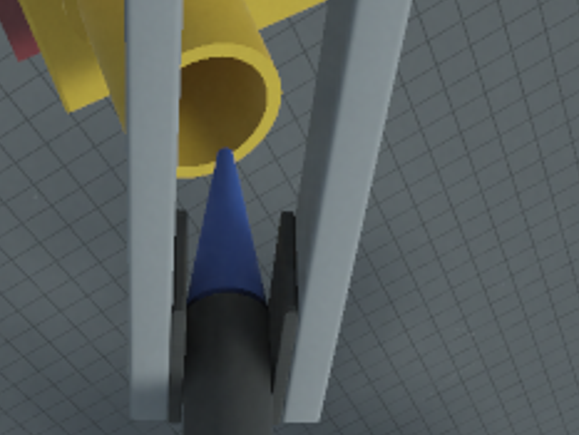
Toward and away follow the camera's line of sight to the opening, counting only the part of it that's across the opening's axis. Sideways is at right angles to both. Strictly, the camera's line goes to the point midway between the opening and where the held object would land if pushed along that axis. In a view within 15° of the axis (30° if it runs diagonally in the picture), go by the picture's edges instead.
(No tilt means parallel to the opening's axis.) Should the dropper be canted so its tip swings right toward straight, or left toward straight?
Left

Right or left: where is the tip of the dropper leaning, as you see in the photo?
right

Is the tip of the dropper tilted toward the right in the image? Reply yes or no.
yes

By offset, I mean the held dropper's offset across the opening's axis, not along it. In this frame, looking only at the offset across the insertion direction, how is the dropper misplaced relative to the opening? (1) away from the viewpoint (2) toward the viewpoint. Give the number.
1
